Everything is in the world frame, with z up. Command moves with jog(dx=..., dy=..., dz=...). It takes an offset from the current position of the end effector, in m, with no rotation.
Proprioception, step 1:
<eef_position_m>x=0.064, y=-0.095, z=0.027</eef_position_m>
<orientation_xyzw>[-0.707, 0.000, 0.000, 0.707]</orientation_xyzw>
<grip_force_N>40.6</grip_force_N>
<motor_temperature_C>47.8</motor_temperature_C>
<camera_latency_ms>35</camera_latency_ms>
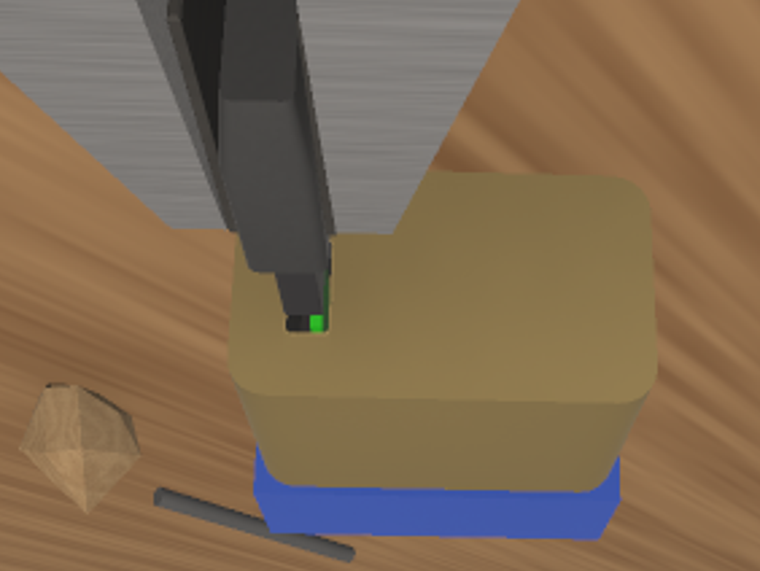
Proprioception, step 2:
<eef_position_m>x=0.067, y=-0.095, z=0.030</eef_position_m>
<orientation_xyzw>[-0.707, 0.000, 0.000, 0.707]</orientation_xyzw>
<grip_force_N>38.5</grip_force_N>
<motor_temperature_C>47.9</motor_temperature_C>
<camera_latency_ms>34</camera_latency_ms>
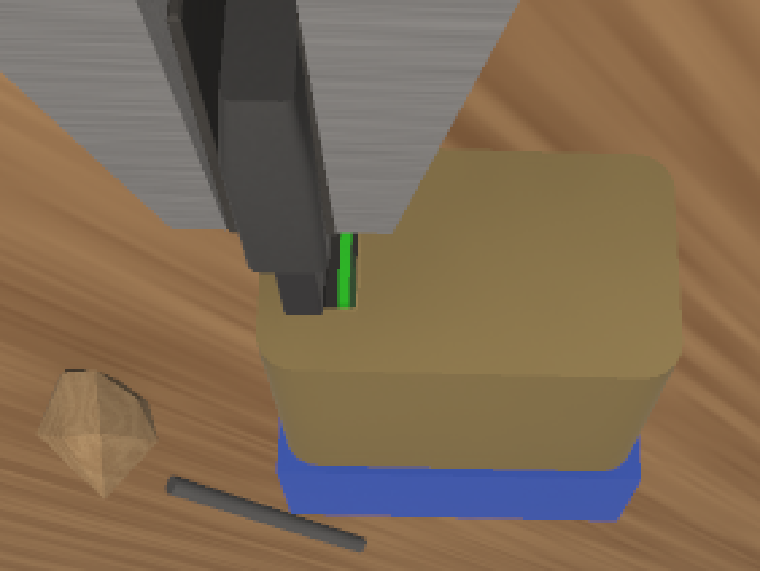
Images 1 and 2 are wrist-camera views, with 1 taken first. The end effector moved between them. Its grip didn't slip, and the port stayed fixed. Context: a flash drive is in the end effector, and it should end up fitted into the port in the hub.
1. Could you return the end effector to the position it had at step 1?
jog(dx=-0.003, dy=0.000, dz=-0.003)
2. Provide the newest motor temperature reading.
47.9 C
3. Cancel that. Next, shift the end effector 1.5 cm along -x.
jog(dx=-0.015, dy=0.000, dz=0.000)
